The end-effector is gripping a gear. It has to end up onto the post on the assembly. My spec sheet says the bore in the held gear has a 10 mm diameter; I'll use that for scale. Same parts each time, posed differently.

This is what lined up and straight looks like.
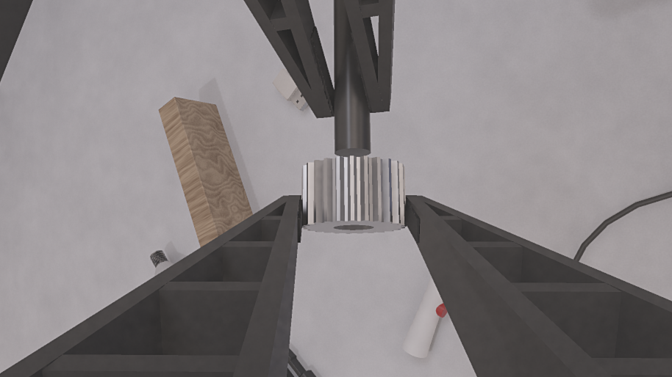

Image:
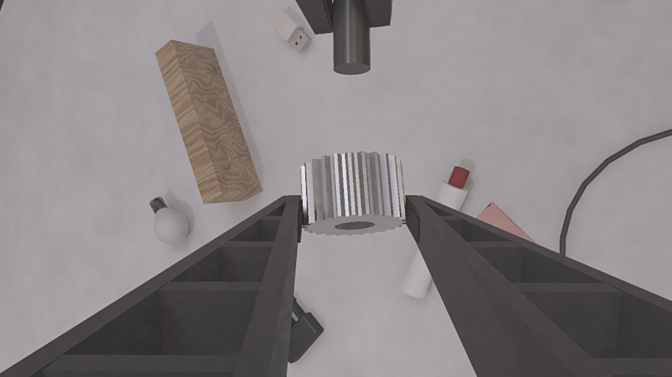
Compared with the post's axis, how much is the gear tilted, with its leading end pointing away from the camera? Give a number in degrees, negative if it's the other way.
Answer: 7.7
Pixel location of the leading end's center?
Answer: [350, 167]
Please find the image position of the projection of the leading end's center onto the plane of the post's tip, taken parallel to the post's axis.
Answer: [349, 77]
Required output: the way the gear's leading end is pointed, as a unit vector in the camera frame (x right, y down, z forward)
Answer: [-0.05, -0.96, 0.26]

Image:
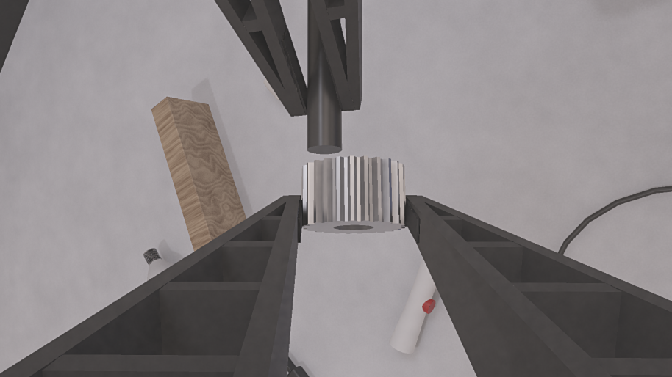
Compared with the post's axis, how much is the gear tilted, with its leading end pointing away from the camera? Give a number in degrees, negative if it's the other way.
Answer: 0.0
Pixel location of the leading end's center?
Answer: [352, 168]
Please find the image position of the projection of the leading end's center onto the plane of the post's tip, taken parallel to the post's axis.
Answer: [352, 144]
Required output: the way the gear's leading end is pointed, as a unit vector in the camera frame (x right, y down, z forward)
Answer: [0.00, -0.98, 0.20]

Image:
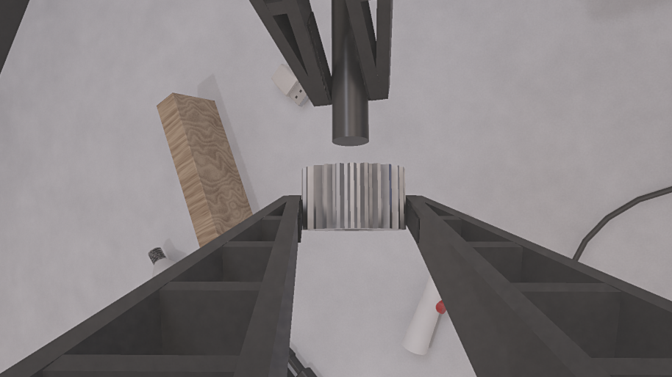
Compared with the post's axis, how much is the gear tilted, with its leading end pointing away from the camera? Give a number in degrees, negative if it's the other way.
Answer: -5.4
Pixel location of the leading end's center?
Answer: [352, 169]
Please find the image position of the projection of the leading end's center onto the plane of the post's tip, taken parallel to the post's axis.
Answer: [352, 144]
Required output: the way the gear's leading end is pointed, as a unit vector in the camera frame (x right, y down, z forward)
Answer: [0.00, -0.99, 0.10]

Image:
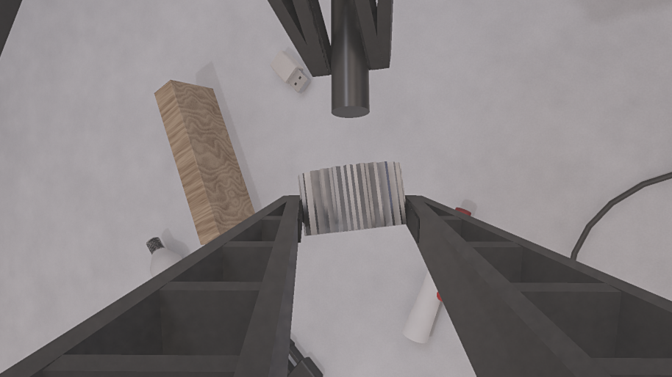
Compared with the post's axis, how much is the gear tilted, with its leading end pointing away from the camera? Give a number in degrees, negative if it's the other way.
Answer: -6.4
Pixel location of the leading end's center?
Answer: [348, 170]
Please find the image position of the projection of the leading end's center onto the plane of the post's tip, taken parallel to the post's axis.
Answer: [348, 122]
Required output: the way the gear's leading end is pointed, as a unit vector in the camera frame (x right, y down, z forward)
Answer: [-0.12, -0.99, 0.09]

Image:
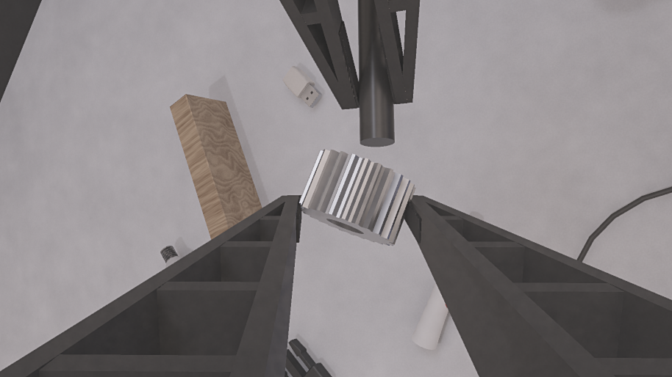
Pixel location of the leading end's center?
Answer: [366, 171]
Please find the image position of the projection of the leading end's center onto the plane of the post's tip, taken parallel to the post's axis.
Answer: [366, 135]
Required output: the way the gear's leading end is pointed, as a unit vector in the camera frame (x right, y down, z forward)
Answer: [0.37, -0.92, 0.15]

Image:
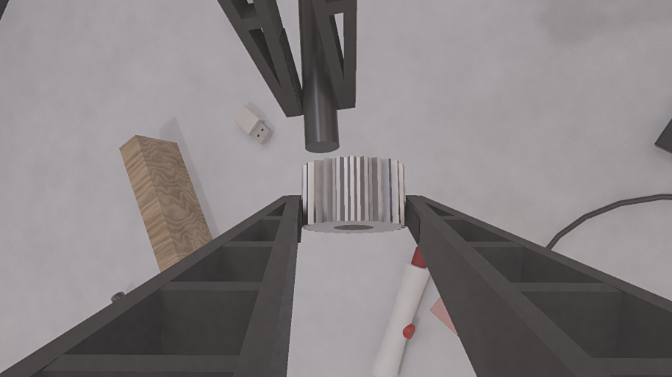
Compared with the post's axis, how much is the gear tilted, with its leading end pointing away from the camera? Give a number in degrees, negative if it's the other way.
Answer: -4.9
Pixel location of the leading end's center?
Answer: [352, 168]
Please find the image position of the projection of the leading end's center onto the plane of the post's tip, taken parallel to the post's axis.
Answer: [350, 137]
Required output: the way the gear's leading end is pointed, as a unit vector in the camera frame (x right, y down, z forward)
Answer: [0.00, -0.98, 0.20]
